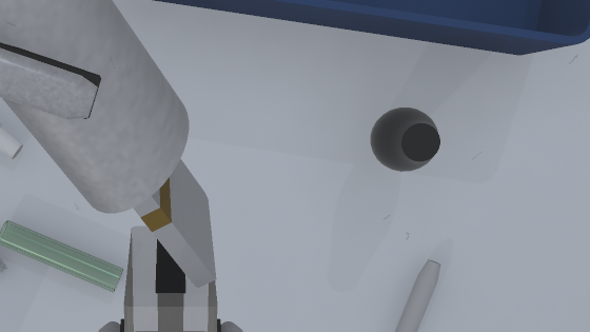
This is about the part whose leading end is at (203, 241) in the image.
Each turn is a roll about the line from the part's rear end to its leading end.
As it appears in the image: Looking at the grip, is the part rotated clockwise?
yes

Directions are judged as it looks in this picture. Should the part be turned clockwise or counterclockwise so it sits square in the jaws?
counterclockwise
